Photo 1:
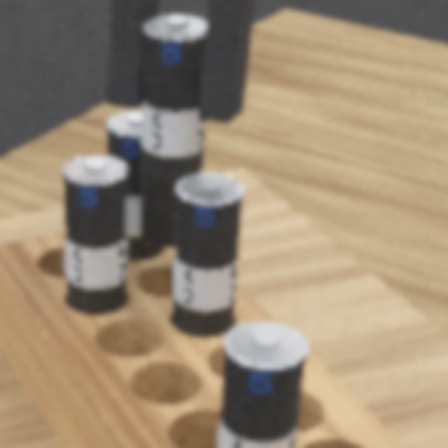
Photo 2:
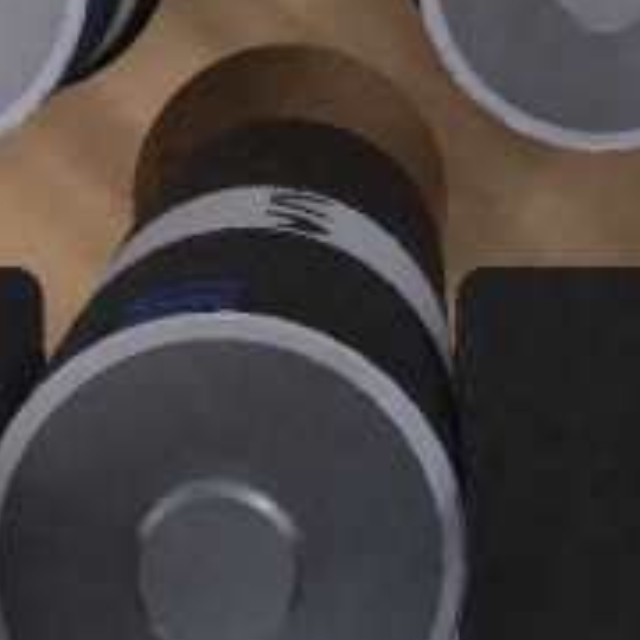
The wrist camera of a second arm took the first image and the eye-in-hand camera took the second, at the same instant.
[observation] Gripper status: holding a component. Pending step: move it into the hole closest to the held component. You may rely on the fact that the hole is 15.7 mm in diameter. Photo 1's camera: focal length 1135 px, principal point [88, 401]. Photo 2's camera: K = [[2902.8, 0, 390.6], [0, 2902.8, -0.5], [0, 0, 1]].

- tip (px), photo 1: [170, 234]
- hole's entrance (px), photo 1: [167, 281]
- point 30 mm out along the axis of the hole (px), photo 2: [263, 303]
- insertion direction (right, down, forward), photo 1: [0.02, 0.80, 0.60]
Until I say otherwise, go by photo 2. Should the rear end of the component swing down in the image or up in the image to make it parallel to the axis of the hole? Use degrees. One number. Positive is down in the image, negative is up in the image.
0
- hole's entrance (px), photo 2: [290, 200]
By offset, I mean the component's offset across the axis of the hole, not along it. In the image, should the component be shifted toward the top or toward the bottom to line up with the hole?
Toward the top
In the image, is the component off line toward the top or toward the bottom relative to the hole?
Toward the bottom
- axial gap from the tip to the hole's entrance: 12 mm
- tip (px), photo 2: [287, 272]
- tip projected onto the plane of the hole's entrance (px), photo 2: [296, 233]
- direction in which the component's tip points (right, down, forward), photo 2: [0.00, -0.07, 1.00]
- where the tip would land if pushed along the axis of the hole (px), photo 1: [168, 277]
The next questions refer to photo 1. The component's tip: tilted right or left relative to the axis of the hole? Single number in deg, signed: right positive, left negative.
0
